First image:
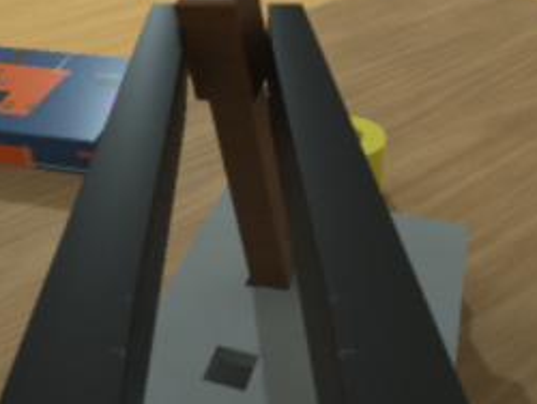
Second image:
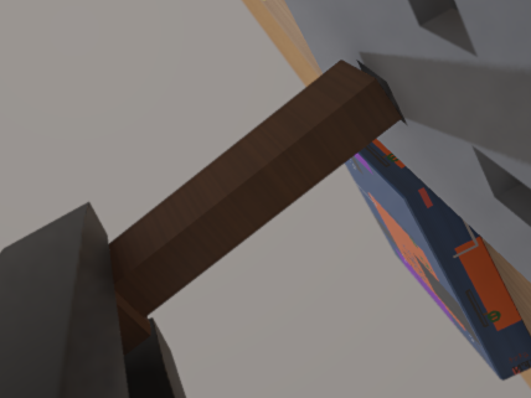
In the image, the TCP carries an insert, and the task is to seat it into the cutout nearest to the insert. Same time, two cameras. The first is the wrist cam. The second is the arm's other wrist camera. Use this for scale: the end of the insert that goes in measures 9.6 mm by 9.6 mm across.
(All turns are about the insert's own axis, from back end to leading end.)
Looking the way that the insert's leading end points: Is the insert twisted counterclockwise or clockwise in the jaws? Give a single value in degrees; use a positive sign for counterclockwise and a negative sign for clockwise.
-20
